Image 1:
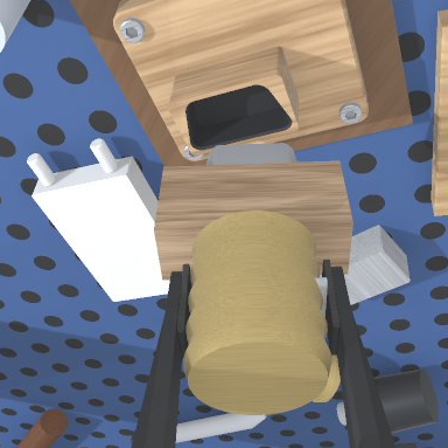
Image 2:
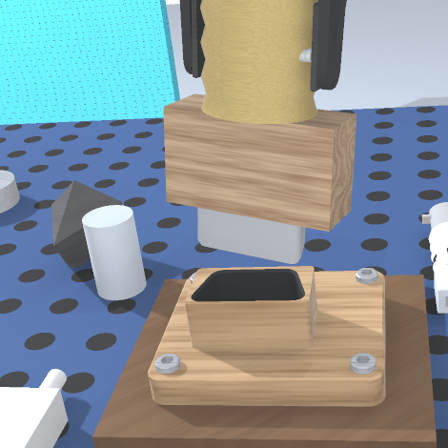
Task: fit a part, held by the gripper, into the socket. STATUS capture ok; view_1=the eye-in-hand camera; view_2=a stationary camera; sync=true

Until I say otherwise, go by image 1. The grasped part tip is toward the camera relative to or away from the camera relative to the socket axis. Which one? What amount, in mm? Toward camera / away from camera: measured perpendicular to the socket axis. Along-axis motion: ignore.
4 mm away
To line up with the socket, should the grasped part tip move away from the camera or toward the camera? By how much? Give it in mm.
4 mm toward
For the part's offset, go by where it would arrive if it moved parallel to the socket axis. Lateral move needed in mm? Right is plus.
-6 mm
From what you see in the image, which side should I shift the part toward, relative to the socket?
The left
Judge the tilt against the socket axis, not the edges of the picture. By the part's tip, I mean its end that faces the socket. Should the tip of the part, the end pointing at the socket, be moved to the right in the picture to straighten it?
Yes
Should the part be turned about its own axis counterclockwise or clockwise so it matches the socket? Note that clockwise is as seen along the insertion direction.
Counterclockwise
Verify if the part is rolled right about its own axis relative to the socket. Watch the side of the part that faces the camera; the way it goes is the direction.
Yes
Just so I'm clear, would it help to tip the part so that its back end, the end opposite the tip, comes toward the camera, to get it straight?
No
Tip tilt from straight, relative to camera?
7° away from the camera.
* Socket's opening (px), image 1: (233, 117)
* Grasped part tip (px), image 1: (251, 165)
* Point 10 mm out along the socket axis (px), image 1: (231, 139)
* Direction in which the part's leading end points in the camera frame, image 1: [-0.01, -0.68, 0.73]
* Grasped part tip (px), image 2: (257, 245)
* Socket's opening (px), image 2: (250, 284)
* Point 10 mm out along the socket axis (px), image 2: (246, 253)
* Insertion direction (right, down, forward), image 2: [0.10, 0.89, 0.45]
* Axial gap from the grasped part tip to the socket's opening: 16 mm
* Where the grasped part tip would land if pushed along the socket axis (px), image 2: (263, 295)
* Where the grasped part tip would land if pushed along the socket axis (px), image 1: (254, 130)
